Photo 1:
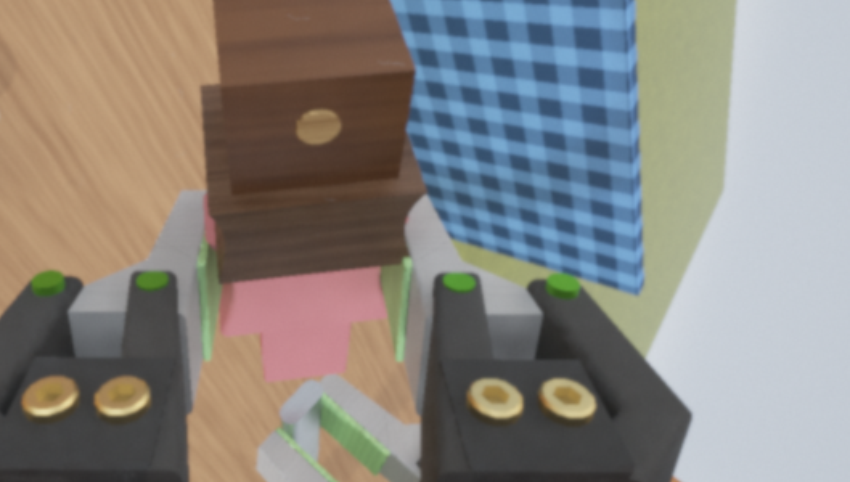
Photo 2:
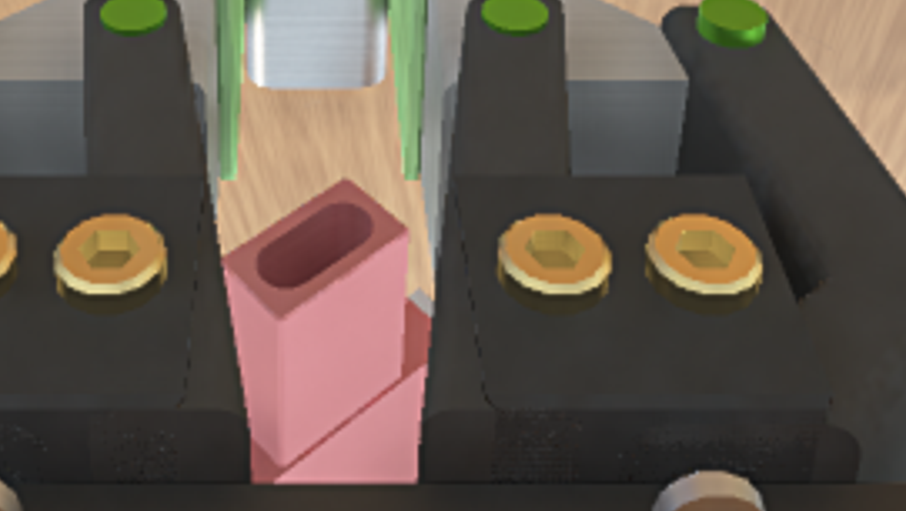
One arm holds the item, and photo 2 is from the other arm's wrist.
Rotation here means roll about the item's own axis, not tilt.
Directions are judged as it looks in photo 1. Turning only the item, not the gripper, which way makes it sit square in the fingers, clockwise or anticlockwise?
Clockwise
